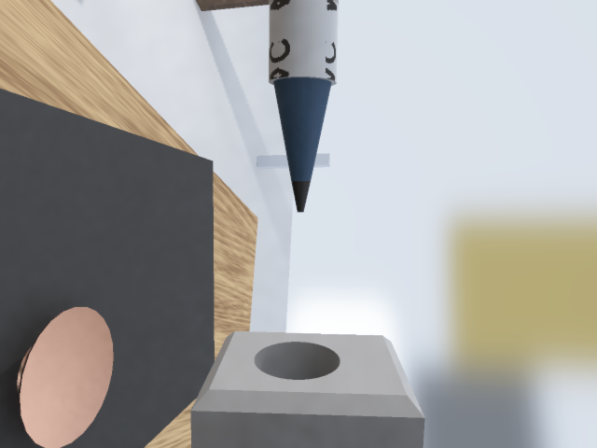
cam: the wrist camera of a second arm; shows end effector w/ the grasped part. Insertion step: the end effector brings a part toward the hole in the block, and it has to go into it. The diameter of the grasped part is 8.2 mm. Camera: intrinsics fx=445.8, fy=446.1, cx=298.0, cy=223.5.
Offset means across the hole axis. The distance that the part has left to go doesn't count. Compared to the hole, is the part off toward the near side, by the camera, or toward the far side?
Toward the near side, 1.1 mm.
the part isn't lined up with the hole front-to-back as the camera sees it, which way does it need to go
back, away from the camera
